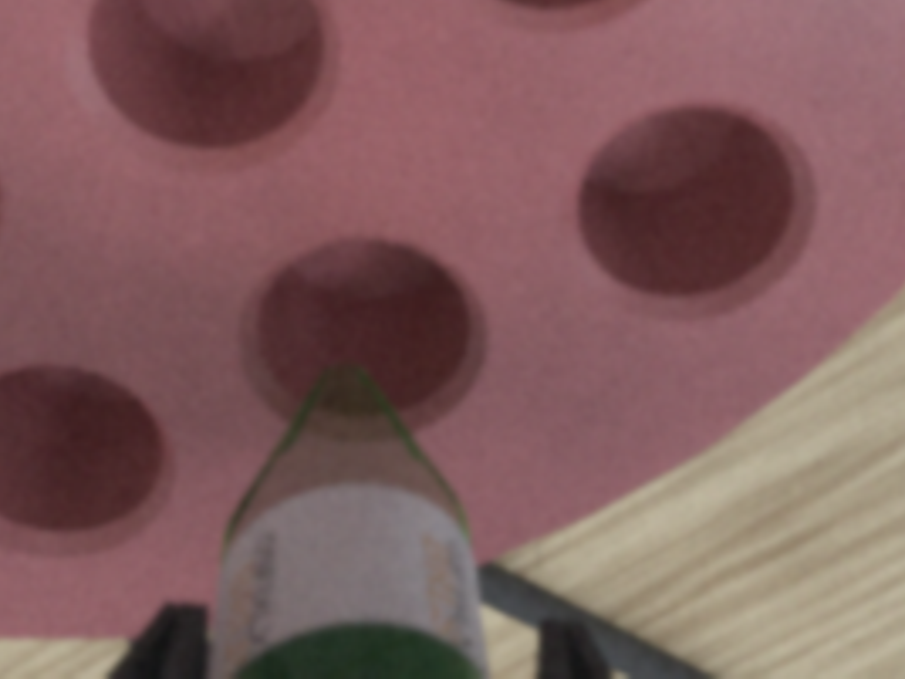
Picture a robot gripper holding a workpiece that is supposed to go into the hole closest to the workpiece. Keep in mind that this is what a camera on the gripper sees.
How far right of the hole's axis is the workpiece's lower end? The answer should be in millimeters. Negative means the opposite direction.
-2.2
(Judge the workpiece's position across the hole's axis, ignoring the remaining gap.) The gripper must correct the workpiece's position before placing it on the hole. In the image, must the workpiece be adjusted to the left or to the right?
To the right
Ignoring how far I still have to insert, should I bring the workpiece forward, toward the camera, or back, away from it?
I should bring it forward.
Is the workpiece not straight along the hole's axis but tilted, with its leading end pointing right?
no
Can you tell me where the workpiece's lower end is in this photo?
[343, 383]
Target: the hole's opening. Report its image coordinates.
[363, 342]
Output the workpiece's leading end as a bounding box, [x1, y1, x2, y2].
[317, 362, 368, 404]
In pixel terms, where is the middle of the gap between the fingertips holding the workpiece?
[372, 663]
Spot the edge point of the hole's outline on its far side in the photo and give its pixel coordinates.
[358, 429]
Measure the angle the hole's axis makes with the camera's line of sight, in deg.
41°
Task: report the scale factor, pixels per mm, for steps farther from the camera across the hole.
6.8
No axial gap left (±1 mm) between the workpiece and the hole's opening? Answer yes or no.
yes
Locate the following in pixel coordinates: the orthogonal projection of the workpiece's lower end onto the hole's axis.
[363, 344]
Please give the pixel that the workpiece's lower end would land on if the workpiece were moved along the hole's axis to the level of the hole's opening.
[343, 381]
